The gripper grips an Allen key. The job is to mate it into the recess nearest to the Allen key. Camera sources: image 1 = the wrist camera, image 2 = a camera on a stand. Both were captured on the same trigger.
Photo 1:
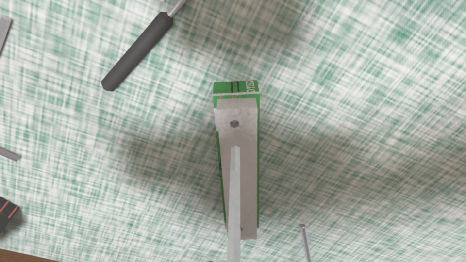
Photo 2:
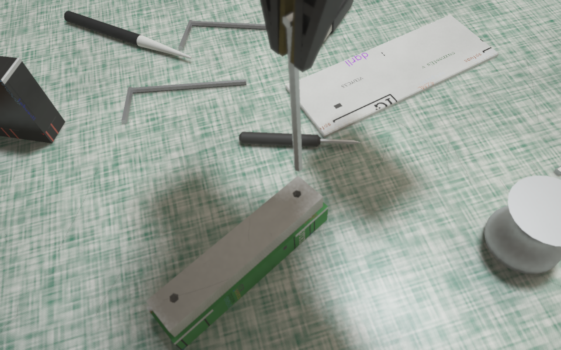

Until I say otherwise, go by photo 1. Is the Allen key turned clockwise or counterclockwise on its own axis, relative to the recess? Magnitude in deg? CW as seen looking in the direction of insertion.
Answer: Can't tell exactly from this view: somewhere between 15° clockwise and 16° counterclockwise. I'd look again from closer, or from another side.
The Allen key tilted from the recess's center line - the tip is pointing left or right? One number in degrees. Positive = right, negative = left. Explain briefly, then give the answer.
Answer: Tip at (235, 149)
30 mm back along its center line: (234, 209)
If it were straight, that would be at (238, 211)
The difference has a component of 3.5 px left
At about 3.39 px/mm, that's 3.5 / 3.39 = 1.0 mm
Its rear end leans asin(1.0 / 30) = 2° that way, so its tip points right
Answer: 2
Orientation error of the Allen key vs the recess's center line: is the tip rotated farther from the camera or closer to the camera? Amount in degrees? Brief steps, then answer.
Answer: Tip at (235, 149)
30 mm back along its center line: (234, 209)
If it were straight, that would be at (238, 211)
The difference has a component of 1.7 px closer to the camera
At about 2.28 px/mm, that's 1.7 / 2.28 = 0.7 mm
Its rear end leans asin(0.7 / 30) = 1° that way, so its tip points farther from the camera
Answer: farther, 1°
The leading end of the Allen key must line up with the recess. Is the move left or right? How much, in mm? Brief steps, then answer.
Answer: Tip at (235, 149), recess at (234, 124)
Gap along the axis ≈ 20.1 mm
Pushed straight in, it lands at (234, 121)
Its miss has a component of 0.3 px left
Scale that way ≈ 2.28 px/mm
Offset = 0.3 / 2.28 = 0.1 mm
Answer: right, 0.1 mm
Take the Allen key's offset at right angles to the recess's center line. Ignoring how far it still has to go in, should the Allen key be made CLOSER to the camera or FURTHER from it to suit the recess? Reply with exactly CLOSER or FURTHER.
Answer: FURTHER
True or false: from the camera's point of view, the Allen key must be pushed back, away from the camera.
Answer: True
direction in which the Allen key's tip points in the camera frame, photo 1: [0.02, -0.54, 0.84]
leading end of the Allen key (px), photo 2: (298, 168)
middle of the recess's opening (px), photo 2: (296, 193)
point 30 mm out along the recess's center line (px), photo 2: (295, 157)
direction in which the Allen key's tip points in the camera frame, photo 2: [0.06, 0.58, 0.81]
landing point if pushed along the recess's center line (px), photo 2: (299, 191)
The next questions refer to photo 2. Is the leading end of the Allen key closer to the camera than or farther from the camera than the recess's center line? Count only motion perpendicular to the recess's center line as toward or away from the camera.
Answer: farther
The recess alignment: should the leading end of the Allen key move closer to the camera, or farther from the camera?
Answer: closer
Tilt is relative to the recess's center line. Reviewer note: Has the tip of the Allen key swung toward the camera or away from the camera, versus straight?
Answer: The tip has swung 2° toward the camera.
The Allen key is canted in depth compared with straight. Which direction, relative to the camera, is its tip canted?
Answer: Toward the camera
